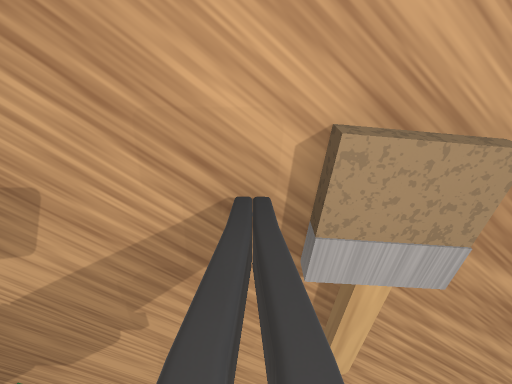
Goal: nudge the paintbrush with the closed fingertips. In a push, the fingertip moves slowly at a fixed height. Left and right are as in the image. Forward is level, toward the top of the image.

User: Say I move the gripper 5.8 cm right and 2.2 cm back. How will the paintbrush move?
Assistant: It slides along with almost no turn.

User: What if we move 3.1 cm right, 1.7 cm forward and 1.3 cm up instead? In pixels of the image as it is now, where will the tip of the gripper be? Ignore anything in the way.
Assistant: (337, 199)
